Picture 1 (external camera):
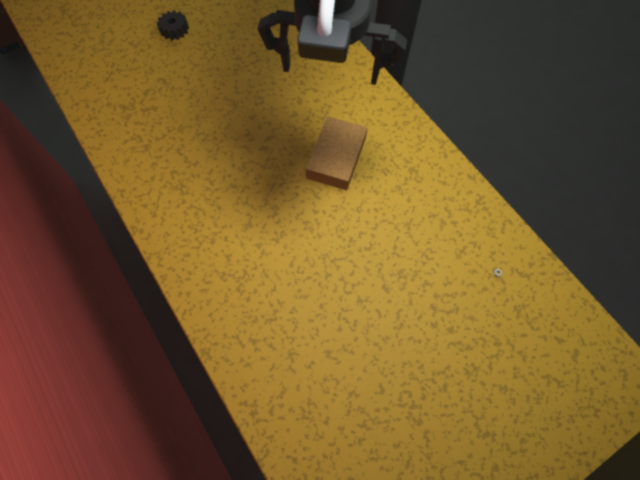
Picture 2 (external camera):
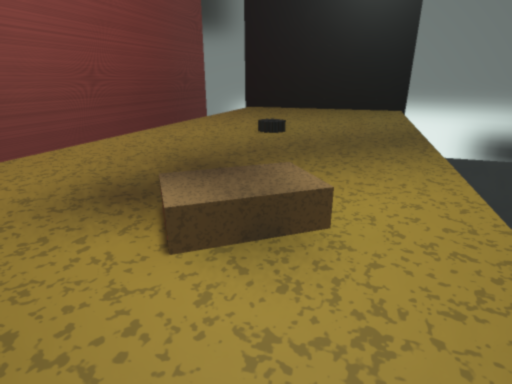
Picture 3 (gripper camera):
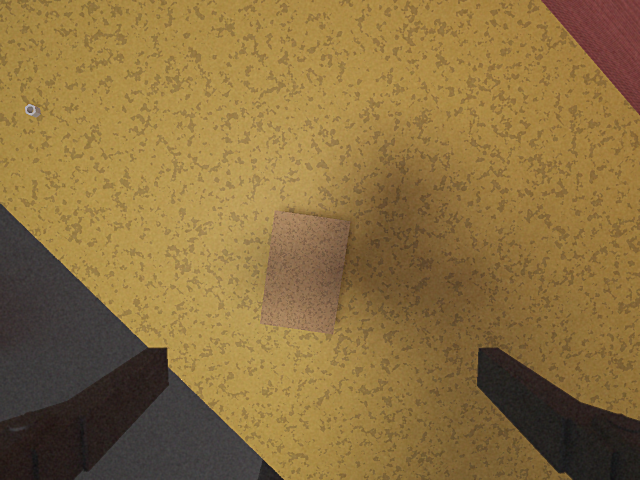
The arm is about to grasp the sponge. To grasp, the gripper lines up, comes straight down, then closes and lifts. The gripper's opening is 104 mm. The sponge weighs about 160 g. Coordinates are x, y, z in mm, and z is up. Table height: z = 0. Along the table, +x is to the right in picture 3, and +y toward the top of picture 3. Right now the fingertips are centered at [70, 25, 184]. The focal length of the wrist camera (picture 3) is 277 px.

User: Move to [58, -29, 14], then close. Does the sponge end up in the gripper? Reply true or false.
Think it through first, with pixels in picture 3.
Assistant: Open fingertips: [255, 327] and [363, 327]
Their height above the table: 14 mm
Way in: clear.
The fingers overlap it by 15 mm from their tips.
They meet a corner or a slope.
That's too steep for friction to hold.
Answer: false

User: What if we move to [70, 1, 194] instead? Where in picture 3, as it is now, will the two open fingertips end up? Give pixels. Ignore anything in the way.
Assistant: [152, 459] and [493, 461]

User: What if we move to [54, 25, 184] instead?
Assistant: [122, 366] and [430, 366]
